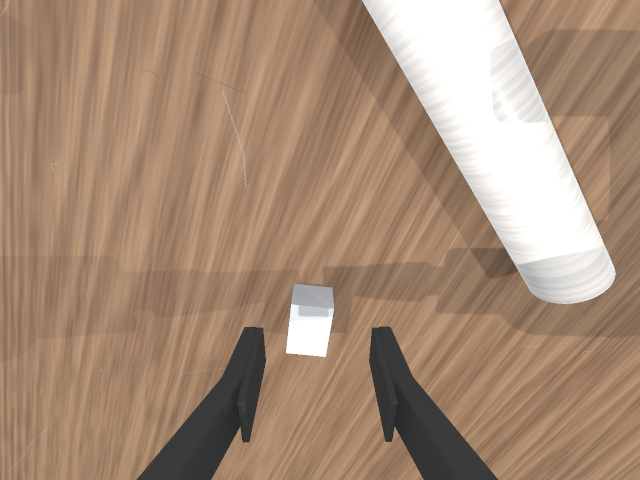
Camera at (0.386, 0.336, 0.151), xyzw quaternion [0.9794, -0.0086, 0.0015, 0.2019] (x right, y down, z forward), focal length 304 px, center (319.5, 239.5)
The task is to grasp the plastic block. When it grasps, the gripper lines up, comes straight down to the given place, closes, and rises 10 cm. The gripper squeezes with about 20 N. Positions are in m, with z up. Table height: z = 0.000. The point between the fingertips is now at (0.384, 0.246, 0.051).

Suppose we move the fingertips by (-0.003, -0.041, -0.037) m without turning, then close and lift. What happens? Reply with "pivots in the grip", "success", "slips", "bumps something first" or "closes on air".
success

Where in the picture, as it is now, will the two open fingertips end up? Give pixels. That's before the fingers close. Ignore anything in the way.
(275, 355) and (351, 355)

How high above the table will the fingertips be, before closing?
0.015 m

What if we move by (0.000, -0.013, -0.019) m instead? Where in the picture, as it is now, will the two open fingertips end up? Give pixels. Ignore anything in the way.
(273, 337) and (363, 337)

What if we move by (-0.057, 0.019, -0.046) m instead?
(168, 257) and (251, 257)

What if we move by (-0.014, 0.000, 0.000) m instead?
(232, 344) and (337, 344)

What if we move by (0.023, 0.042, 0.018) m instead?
(316, 277) and (459, 277)
